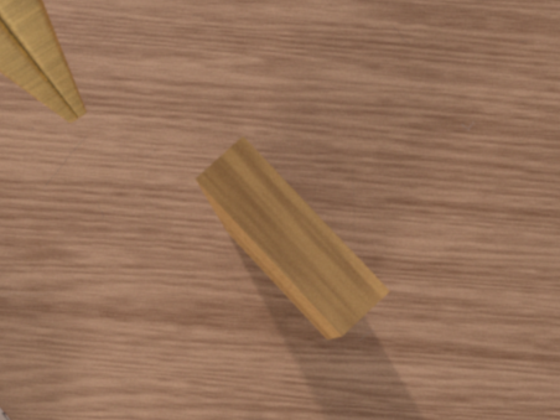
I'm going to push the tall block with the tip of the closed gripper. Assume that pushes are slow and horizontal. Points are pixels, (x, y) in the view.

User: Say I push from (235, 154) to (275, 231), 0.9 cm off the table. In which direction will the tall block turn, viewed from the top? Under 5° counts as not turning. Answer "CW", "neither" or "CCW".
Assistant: neither
